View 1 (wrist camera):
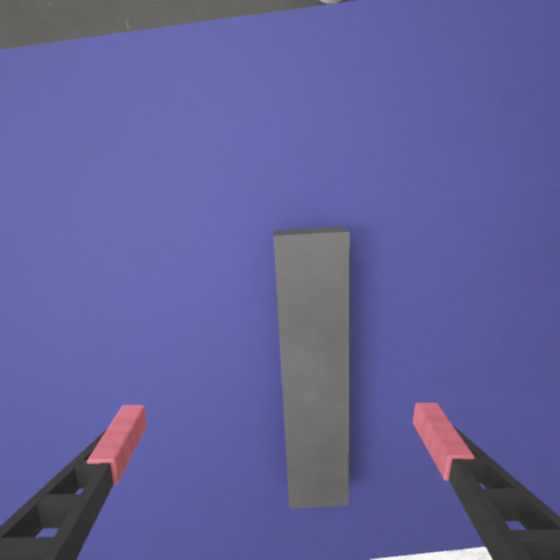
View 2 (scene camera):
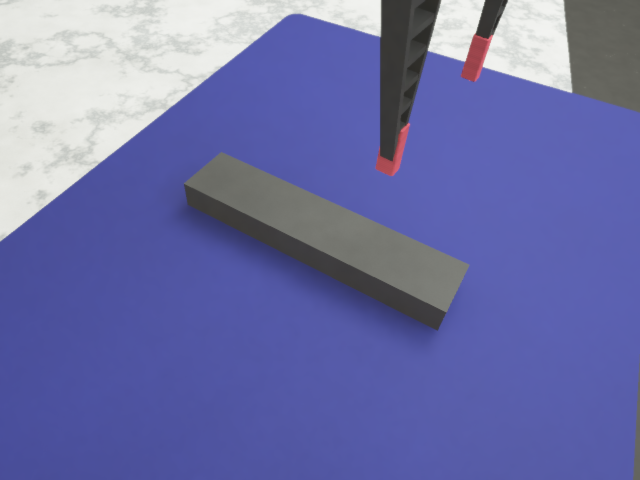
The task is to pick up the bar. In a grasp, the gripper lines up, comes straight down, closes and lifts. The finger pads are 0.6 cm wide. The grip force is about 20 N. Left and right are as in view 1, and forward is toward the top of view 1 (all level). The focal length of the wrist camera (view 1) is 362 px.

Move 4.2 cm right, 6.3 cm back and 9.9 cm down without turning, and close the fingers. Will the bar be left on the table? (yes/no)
no

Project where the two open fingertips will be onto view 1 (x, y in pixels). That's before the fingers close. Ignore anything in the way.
(269, 399) and (411, 398)

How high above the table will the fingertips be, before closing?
1.3 cm

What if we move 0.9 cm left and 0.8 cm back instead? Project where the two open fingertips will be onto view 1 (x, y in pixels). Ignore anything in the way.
(123, 435) and (386, 432)

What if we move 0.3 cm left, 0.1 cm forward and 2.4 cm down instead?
(157, 377) and (385, 375)

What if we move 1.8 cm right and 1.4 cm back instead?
(199, 447) and (457, 444)

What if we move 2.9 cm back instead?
(154, 481) and (405, 478)

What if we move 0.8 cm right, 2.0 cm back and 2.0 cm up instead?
(157, 509) and (454, 505)

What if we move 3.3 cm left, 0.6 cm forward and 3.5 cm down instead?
(95, 354) and (311, 353)
